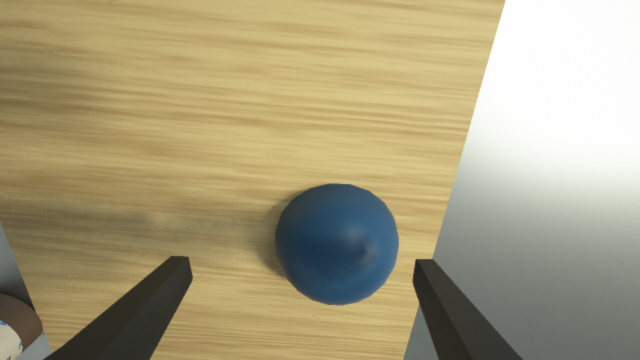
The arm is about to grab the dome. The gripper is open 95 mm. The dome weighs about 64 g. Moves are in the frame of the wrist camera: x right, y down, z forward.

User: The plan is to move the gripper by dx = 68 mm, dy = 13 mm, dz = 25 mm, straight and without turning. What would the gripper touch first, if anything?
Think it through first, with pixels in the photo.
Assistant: Path of the gripper's tip: [301, 268] to [437, 279]
Height above the table: 49 mm to 30 mm
After 56 mm, a finger hits the dome at [313, 281].
Answer: The dome
